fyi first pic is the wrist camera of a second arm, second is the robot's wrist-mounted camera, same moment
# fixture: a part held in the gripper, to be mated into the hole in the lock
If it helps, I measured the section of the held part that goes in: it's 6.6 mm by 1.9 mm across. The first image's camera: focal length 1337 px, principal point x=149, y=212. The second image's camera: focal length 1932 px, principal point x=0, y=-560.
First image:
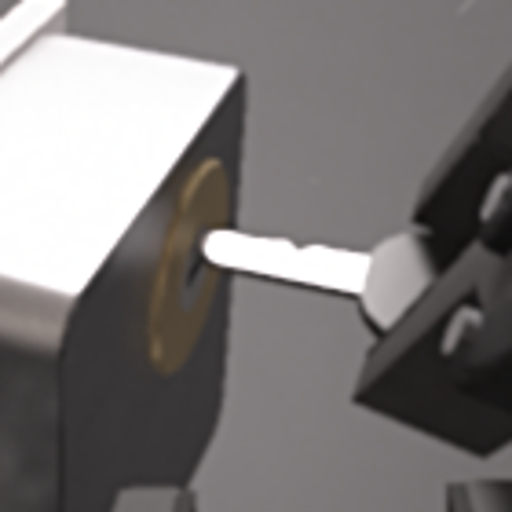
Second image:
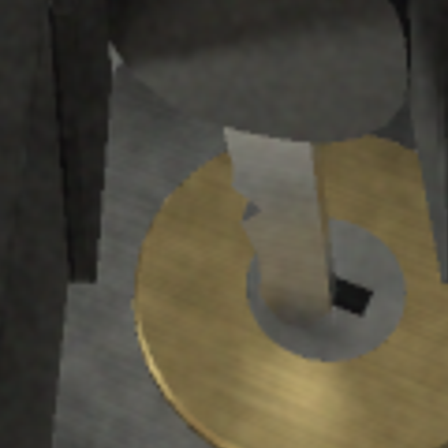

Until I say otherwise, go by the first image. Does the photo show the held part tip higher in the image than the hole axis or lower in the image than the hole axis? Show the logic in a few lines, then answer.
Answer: Tip at x=200, y=245, hole at x=195, y=268
Gap along the axis ≈ 0.2 mm
Pushed straight in, it lands at x=199, y=244
Its miss has a component of 23.8 px toward the top of the picture
Scale that way ≈ 7.14 px/mm
Offset = 23.8 / 7.14 = 3.3 mm
Answer: higher
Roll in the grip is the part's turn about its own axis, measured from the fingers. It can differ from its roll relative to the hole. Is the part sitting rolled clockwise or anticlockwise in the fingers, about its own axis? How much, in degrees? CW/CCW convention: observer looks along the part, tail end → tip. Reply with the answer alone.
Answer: clockwise, 17 degrees
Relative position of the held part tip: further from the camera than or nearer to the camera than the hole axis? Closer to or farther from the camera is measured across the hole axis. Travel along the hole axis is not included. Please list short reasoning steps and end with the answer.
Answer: The first image: tip at x=200, y=245, hole at x=195, y=268
The second image: tip at x=296, y=315, hole at x=325, y=287
Let g be the gap along the axis, d the offset away from the first image's camera, and s the offset downward in the first image
s ≈ -3.3 mm
In the first image it looks 0.0 mm out along the axis: 0.97 g + 0.24 d = 0.0
In the second image it looks -1.9 mm out along the axis: 0.56 g + 0.72 d + 0.41 s = -1.9
Solving: g = 0.2 mm, d = -0.9 mm
Answer: nearer
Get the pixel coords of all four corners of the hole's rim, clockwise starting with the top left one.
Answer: x=204, y=247, x=203, y=262, x=186, y=289, x=187, y=274
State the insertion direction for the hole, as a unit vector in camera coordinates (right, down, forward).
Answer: [-0.94, -0.21, 0.28]
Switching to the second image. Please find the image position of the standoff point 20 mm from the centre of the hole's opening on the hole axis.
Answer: x=313, y=123
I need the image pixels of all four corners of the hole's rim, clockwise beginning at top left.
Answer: x=289, y=258, x=373, y=291, x=362, y=317, x=277, y=283
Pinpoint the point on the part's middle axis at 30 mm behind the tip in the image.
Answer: x=258, y=53
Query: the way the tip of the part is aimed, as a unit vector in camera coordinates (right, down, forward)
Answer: [0.17, 0.85, 0.51]
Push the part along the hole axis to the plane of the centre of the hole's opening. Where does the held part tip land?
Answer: x=296, y=316
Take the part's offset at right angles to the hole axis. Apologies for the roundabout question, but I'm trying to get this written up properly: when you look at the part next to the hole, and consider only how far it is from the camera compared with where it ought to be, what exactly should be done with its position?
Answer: Move it farther from the camera
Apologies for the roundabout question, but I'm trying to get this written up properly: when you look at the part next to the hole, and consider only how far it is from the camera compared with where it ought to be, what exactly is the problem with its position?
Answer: It's too close to the camera
